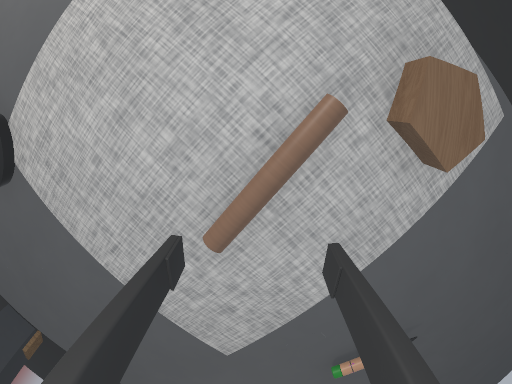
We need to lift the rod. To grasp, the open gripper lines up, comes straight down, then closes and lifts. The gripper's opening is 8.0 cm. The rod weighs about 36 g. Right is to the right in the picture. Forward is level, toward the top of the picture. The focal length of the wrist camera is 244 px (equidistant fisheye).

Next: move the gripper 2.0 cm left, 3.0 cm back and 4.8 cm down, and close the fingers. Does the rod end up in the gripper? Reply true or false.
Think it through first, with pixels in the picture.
Open fingertips: (181, 250) and (281, 257)
Their height above the table: 1.1 cm
Way in: clear.
The fingers overlap it by 0.9 cm from their tips.
They meet a corner or a slope.
That's too steep for friction to hold.
Answer: false

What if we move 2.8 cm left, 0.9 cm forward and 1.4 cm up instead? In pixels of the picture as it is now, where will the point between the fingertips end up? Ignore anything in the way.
(196, 254)
